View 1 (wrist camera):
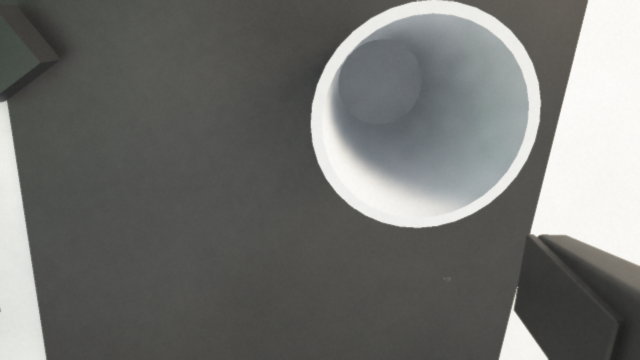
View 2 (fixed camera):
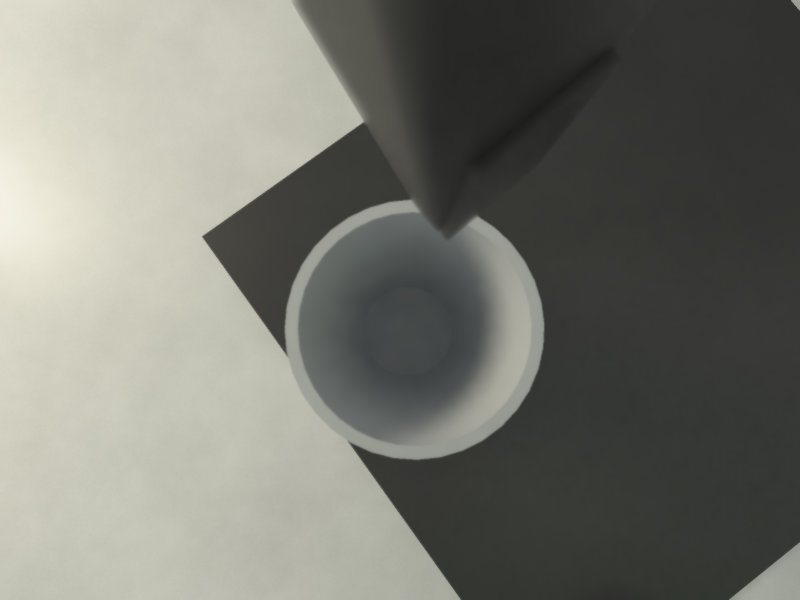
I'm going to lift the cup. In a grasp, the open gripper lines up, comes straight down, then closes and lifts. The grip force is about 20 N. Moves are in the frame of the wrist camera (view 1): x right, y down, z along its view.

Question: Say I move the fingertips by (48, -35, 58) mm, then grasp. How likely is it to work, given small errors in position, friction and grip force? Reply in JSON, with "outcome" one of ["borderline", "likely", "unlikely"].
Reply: {"outcome": "likely"}

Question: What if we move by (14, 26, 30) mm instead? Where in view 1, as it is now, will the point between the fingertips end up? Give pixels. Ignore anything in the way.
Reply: (328, 346)

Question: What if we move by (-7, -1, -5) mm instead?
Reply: (222, 272)

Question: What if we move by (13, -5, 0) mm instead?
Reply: (324, 246)

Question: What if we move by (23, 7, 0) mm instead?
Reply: (374, 305)
